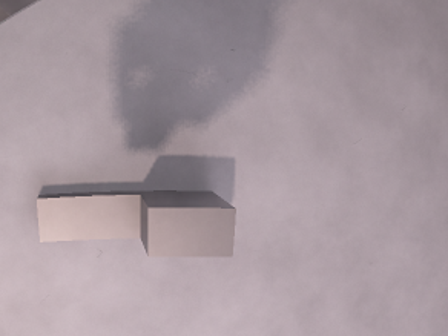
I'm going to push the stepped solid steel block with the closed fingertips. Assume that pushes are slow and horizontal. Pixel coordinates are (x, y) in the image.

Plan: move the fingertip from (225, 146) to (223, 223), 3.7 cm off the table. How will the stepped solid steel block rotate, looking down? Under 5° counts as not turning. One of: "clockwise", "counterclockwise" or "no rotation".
clockwise
